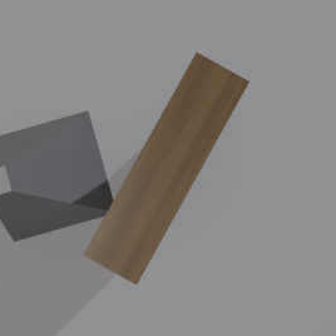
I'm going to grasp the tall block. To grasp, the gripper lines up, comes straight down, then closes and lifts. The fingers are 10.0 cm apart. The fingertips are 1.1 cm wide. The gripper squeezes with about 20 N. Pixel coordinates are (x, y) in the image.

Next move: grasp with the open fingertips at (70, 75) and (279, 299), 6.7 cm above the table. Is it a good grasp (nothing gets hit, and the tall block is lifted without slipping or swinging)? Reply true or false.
true
